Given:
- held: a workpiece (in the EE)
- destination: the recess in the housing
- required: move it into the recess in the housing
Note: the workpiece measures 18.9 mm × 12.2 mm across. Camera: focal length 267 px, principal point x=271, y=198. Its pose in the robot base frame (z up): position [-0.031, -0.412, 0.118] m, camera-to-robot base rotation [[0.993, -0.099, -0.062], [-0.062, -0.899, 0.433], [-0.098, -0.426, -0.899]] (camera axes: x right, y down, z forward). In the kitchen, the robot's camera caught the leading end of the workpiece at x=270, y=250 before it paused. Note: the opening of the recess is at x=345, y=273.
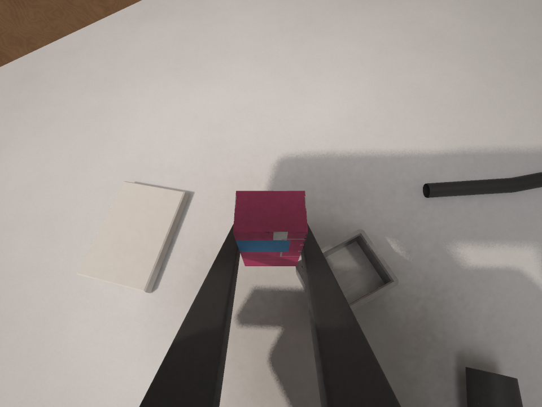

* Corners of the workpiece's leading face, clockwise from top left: x=246, y=235, x=294, y=235, x=296, y=266, x=245, y=266
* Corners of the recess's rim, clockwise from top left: x=301, y=266, x=360, y=234, x=391, y=280, x=328, y=316
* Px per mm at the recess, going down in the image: 2.8
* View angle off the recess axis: 13°
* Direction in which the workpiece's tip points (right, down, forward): [0.00, 0.46, 0.89]
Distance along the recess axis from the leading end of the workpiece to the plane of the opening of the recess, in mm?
Hard to tell from nearly end-on: probably 0 to 5 mm. A side view would settle it.
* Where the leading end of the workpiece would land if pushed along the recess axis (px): x=271, y=252
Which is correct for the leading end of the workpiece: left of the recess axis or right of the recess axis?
Left
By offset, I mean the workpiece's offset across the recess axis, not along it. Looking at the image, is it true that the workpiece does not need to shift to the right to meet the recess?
No
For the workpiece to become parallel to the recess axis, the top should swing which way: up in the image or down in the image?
Down
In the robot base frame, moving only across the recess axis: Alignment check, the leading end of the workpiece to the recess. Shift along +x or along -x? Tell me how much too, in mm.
+x, 26.7 mm
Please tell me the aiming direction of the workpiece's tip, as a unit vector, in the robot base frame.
[-0.10, -0.03, -0.99]
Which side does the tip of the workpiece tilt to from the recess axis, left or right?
Left
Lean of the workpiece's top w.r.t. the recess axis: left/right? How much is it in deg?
Right, 6°
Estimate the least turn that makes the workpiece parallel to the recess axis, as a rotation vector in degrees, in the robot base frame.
[2, -6, 0]
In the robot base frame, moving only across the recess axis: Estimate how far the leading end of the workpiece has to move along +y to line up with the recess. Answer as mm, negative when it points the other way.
-10.2
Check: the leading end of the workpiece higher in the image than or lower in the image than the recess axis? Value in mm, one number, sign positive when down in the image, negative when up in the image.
-8.5
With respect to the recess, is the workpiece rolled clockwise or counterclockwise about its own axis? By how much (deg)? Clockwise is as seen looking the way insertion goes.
Clockwise, 26°
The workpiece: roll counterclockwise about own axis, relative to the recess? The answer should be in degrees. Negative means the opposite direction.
-26
